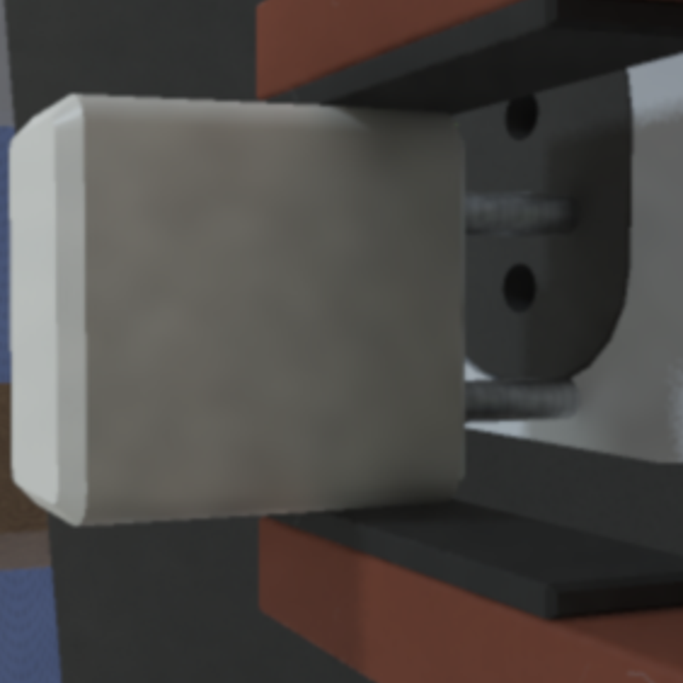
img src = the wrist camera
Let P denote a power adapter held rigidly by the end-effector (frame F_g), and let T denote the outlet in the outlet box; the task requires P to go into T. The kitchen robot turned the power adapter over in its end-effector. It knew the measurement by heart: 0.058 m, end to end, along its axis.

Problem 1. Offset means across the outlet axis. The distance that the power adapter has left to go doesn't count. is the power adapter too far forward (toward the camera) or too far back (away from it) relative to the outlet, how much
too far forward, 8 mm
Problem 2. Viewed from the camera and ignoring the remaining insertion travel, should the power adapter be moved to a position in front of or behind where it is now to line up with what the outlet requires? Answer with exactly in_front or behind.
behind
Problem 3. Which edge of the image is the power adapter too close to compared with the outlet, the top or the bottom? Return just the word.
bottom
